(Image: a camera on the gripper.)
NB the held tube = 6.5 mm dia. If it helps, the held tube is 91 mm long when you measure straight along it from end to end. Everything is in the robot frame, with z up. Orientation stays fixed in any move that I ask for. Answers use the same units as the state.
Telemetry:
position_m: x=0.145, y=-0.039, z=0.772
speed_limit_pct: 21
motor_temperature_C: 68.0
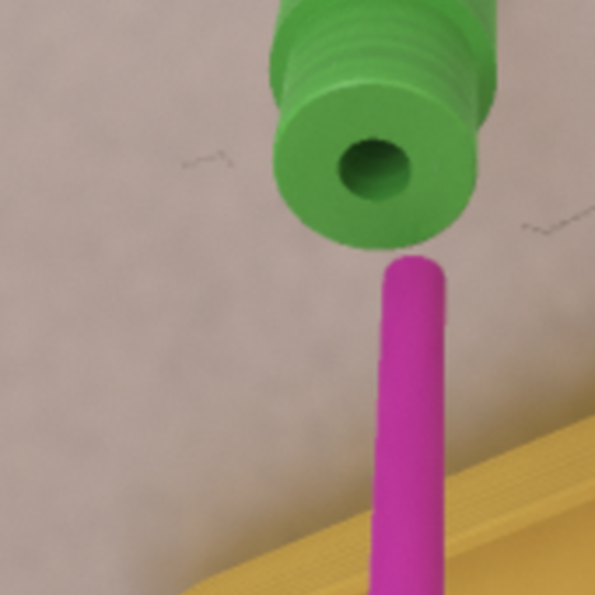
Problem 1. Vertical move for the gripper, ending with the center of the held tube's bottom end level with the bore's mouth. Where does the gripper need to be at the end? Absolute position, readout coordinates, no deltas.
x=0.145, y=-0.039, z=0.770
